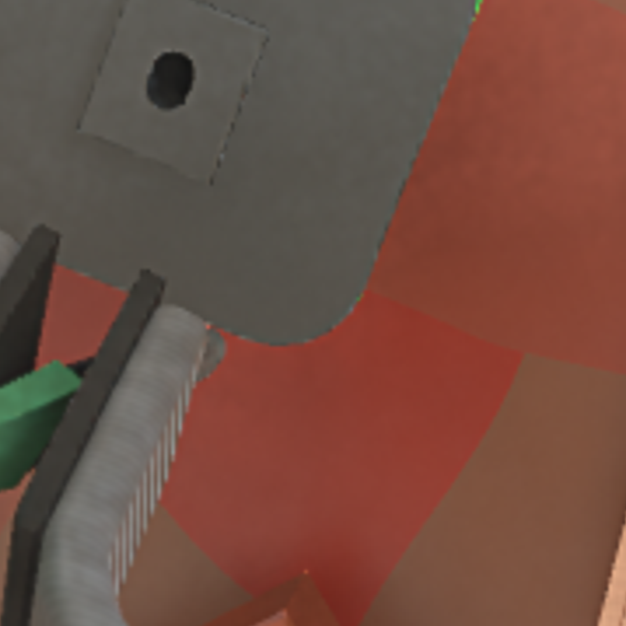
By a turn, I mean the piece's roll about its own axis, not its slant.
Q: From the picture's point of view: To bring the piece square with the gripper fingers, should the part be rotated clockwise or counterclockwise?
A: counterclockwise
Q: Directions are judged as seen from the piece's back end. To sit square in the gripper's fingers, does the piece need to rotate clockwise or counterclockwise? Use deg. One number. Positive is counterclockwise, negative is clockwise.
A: +16
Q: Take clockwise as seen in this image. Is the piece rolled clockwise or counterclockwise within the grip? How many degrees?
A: clockwise, 16 degrees
